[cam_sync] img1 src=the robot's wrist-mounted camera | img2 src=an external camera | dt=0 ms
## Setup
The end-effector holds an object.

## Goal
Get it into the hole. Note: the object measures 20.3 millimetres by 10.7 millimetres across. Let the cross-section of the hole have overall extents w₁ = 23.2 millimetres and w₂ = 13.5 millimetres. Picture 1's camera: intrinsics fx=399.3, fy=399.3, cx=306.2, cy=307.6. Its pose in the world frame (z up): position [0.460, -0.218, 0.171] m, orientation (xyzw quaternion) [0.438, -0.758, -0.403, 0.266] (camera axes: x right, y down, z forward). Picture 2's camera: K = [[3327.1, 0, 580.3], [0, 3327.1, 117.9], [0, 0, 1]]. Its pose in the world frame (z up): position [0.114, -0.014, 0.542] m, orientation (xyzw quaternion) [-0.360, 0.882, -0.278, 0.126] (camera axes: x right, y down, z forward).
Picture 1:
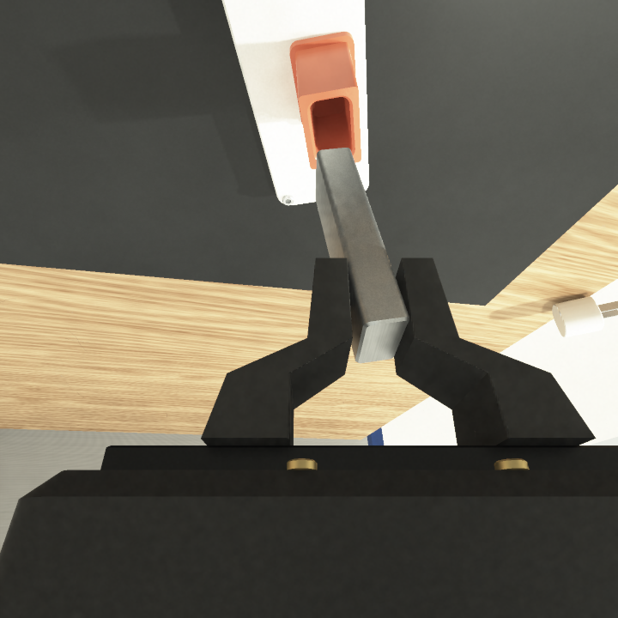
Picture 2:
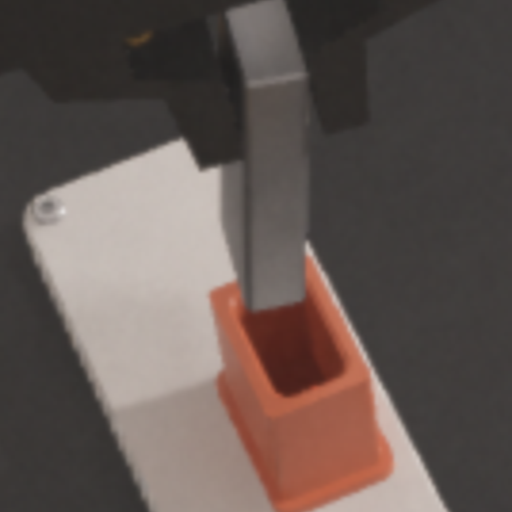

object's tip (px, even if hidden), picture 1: (331,175)
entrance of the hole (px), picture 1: (332,131)
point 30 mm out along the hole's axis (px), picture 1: (340,190)
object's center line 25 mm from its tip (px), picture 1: (348,231)
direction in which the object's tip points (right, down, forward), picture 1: [-0.16, -0.83, 0.54]
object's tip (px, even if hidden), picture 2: (262,261)
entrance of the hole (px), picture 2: (288,333)
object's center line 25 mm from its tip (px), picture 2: (262,172)
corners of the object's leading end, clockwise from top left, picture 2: (223,222), (276,212), (303,300), (248,311)
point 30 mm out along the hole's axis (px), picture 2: (272,240)
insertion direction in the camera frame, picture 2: [0.02, 0.58, 0.81]
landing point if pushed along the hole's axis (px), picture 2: (276,334)
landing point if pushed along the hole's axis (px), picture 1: (326,130)
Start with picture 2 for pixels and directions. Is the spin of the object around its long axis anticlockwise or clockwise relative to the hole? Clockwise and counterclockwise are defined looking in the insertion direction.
clockwise
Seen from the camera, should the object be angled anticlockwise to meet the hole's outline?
Yes
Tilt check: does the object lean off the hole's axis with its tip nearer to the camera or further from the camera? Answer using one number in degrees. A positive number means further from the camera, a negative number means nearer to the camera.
-1
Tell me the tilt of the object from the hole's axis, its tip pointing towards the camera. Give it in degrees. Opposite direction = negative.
1
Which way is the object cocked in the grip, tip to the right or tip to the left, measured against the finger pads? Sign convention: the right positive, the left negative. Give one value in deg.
-9
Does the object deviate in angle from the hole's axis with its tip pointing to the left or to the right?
left
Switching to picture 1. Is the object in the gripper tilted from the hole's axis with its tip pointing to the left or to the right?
left
